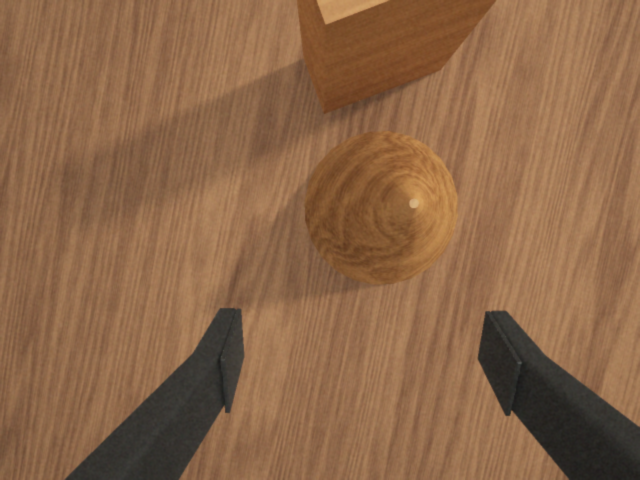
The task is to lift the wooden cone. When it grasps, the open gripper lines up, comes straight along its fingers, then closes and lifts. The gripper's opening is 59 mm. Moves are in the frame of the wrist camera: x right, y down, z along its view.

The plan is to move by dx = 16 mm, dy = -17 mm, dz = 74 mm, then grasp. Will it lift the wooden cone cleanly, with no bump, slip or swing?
No

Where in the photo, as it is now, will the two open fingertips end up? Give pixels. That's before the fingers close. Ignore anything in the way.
(311, 255) and (456, 257)

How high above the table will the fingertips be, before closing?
36 mm
